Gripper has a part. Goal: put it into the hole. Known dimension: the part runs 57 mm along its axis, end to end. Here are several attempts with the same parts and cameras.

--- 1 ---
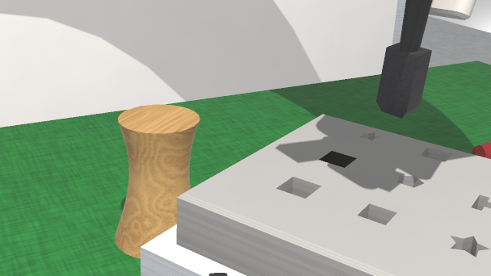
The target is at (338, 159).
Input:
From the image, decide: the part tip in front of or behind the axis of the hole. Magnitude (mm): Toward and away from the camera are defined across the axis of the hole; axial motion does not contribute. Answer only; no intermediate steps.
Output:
25 mm in front

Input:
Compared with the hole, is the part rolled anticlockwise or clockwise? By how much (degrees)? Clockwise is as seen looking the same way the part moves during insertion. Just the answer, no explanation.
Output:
4 degrees clockwise

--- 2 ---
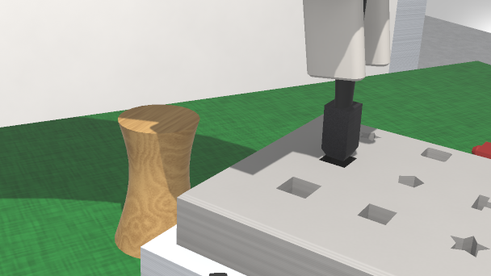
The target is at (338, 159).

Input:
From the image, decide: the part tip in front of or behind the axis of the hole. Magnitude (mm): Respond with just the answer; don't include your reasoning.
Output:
3 mm behind

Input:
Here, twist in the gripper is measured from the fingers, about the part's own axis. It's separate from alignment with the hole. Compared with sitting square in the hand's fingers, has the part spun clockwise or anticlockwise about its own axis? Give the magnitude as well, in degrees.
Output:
0 degrees

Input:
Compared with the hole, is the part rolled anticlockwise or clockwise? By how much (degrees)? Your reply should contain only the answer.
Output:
2 degrees clockwise

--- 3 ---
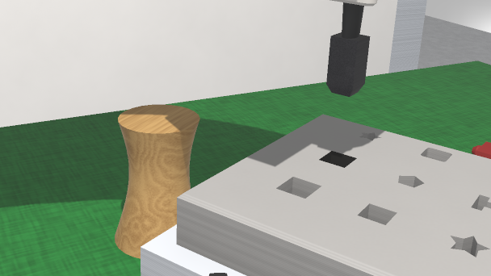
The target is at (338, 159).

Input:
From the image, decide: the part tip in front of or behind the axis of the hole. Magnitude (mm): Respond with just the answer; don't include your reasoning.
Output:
0 mm

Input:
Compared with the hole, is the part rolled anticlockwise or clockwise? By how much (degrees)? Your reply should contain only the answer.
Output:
0 degrees

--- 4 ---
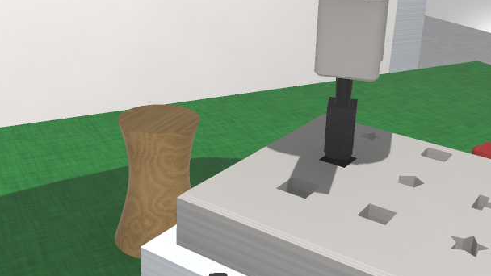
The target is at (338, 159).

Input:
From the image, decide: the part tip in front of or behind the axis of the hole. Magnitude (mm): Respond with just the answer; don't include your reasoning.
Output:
0 mm

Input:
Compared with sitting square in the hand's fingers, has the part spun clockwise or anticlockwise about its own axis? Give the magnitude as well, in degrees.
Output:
3 degrees anticlockwise

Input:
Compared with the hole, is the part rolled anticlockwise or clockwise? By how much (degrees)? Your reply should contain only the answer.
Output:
23 degrees anticlockwise

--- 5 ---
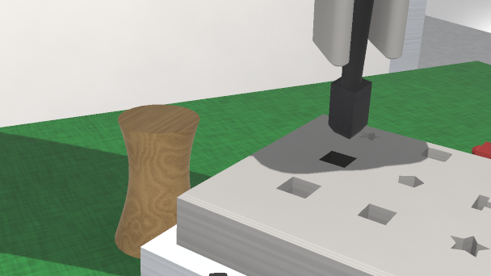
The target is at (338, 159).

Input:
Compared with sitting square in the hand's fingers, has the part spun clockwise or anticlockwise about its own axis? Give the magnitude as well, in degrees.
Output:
32 degrees anticlockwise

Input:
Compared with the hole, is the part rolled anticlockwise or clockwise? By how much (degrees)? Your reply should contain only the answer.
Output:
9 degrees clockwise
